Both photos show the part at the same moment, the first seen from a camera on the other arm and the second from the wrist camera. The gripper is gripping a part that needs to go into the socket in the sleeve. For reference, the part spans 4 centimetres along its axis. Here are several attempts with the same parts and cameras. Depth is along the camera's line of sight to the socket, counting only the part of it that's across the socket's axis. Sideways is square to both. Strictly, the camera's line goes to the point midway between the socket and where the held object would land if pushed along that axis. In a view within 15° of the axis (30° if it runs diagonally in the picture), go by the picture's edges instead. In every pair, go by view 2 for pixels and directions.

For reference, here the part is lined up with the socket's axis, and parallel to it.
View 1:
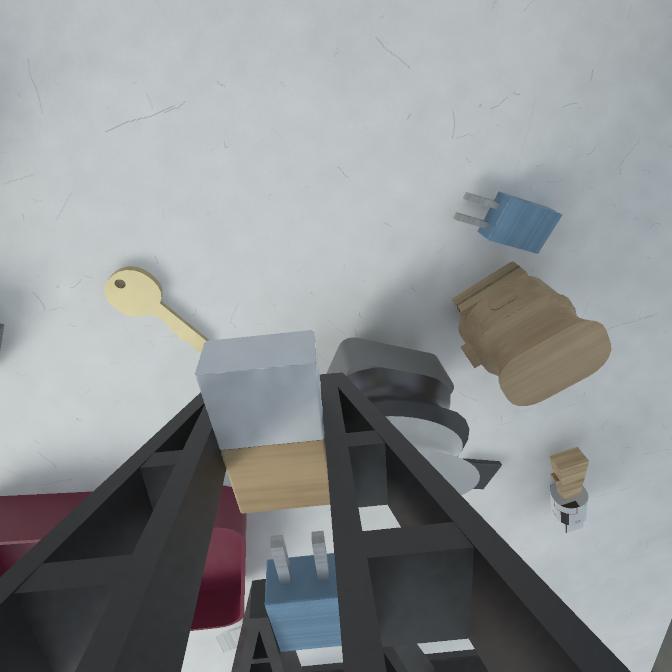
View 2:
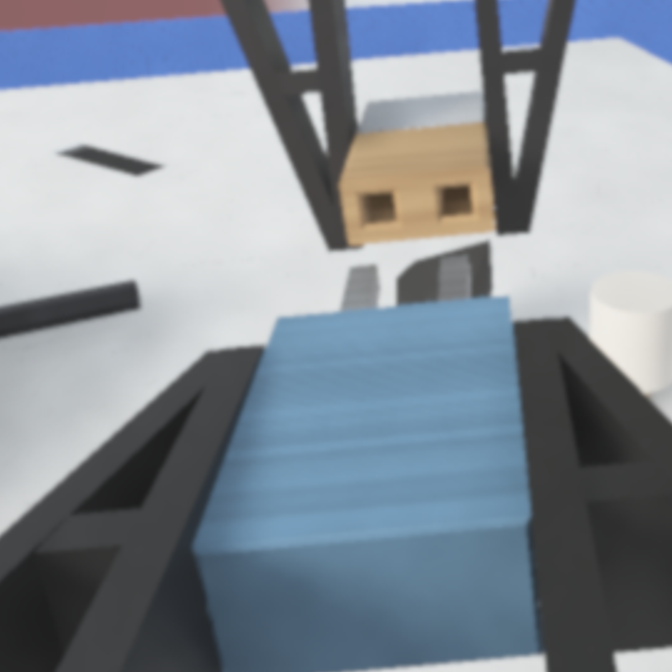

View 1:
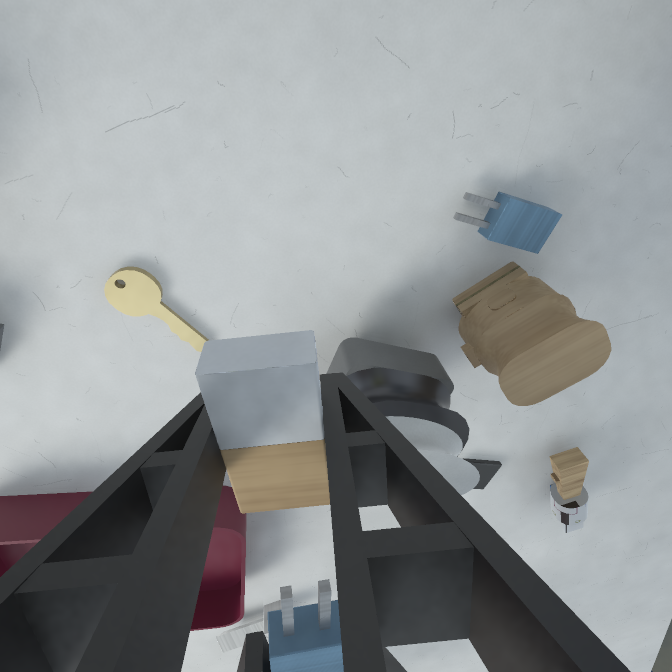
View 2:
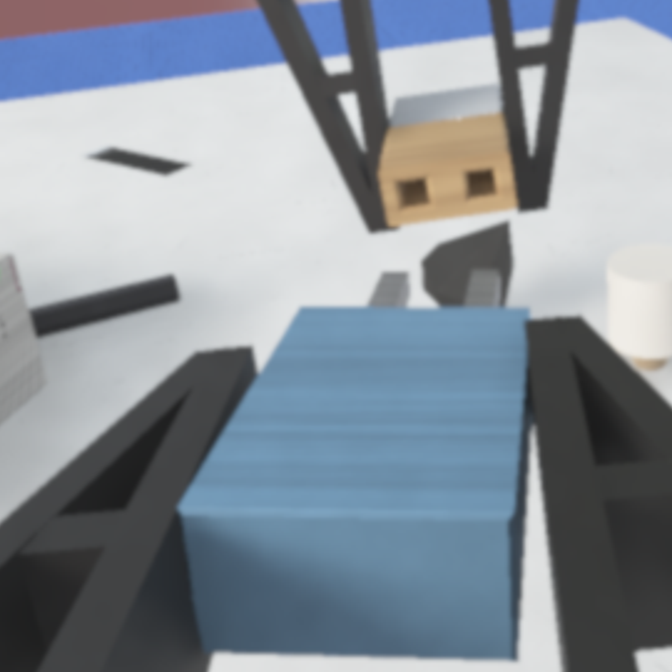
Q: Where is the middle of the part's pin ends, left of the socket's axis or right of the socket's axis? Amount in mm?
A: 0 mm

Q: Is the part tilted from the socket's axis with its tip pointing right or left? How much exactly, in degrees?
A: 6° right

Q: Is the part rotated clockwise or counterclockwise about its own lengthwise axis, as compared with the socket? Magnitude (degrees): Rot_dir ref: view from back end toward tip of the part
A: 6° clockwise

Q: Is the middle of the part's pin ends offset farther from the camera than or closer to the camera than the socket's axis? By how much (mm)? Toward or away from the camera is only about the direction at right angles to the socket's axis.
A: 3 mm closer

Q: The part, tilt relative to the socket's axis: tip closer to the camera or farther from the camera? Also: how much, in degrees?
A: 4° farther

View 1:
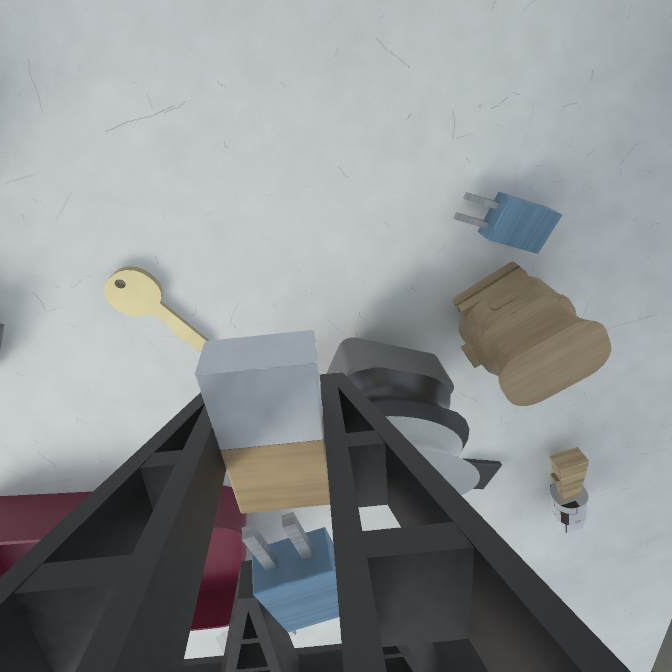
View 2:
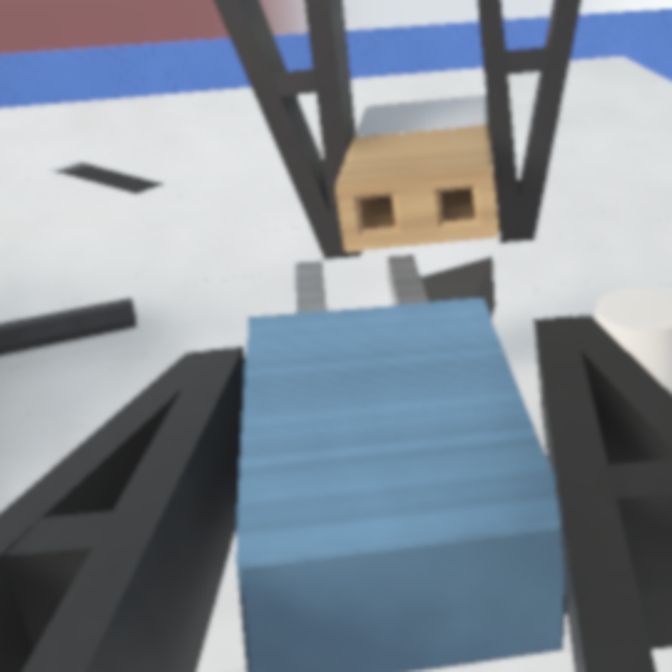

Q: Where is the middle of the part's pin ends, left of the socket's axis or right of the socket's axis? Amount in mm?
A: 5 mm left

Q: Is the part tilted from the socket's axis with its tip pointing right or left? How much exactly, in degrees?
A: 10° left

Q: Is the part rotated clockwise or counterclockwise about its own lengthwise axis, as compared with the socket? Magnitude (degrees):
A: 6° clockwise

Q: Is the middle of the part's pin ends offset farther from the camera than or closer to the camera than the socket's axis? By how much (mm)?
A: 2 mm farther

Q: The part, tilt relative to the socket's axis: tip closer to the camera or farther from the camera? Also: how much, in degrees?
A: 1° closer

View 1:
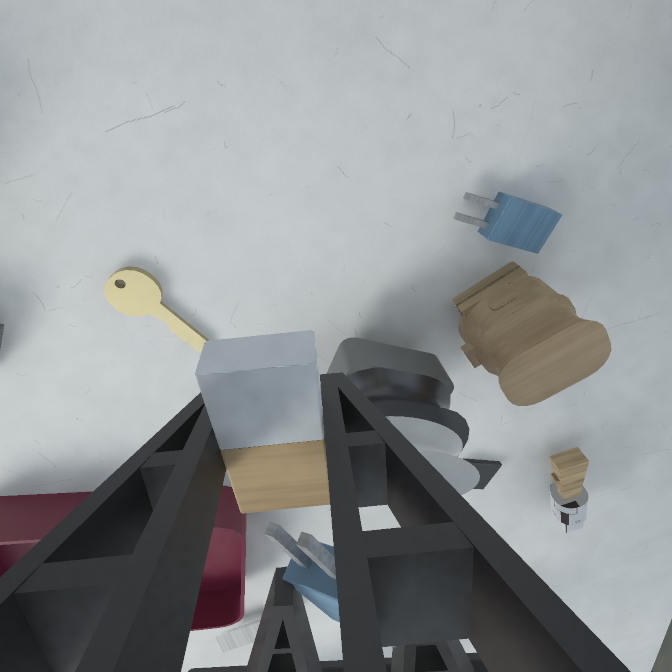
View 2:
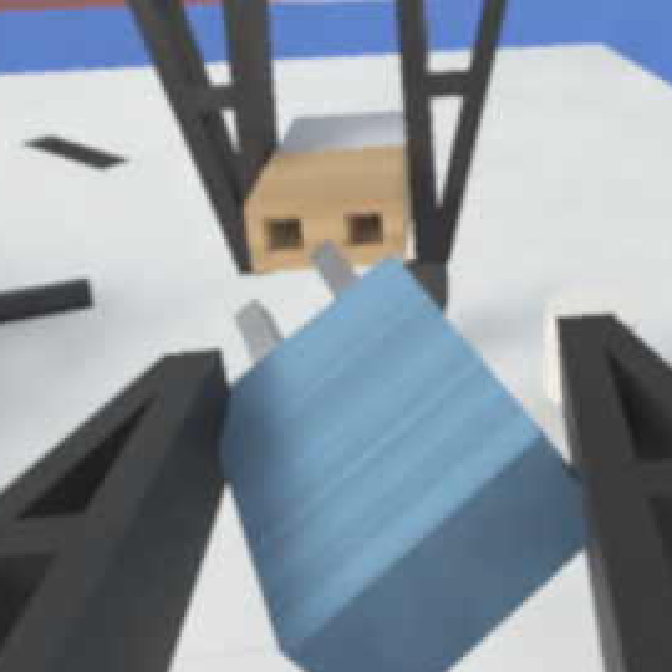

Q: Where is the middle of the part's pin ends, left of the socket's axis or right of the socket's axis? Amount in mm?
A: 2 mm left

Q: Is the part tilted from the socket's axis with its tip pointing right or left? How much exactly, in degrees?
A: 20° left

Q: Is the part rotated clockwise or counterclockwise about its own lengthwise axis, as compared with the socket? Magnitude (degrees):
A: 30° counterclockwise

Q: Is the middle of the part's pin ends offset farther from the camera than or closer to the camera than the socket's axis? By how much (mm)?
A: 0 mm

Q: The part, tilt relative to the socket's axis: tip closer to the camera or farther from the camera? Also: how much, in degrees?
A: 9° farther
